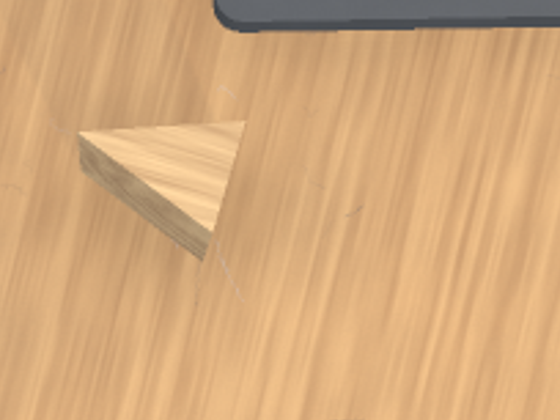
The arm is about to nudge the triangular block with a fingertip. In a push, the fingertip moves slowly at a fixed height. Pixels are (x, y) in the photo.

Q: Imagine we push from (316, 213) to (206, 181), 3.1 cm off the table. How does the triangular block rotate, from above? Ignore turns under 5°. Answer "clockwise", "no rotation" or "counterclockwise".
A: no rotation
